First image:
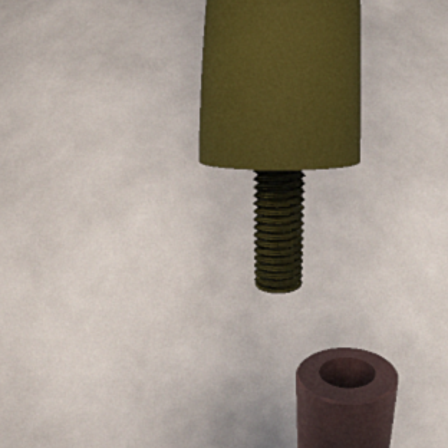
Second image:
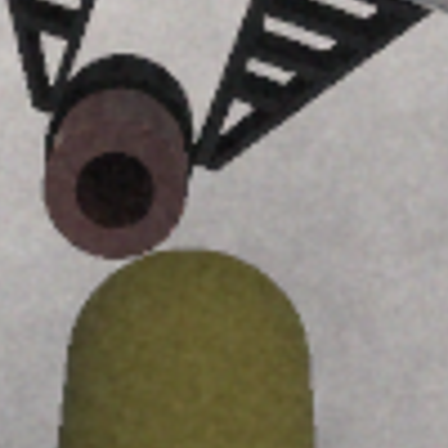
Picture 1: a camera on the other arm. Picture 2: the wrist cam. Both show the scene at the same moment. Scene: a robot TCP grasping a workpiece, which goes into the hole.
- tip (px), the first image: (278, 284)
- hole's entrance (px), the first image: (347, 372)
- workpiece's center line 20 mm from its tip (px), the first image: (279, 163)
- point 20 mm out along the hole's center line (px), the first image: (352, 256)
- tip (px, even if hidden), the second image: (189, 304)
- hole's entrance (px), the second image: (114, 190)
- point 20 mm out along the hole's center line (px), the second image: (109, 235)
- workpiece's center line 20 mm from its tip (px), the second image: (188, 363)
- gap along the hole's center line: 12.8 mm
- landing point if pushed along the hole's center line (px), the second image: (187, 271)
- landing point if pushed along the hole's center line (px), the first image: (280, 351)
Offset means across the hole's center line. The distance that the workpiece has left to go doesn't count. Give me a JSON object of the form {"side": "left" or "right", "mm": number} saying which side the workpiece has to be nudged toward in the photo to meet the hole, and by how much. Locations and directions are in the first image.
{"side": "right", "mm": 11.4}
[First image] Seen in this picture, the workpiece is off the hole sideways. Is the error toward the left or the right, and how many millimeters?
Toward the left, 11.4 mm
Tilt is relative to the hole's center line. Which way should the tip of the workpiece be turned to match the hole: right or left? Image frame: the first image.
Right
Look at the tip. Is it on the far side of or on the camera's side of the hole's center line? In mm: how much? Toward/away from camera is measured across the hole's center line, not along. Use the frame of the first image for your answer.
6.5 mm to the far side
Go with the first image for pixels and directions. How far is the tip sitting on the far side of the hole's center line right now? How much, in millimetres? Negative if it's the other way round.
6.5
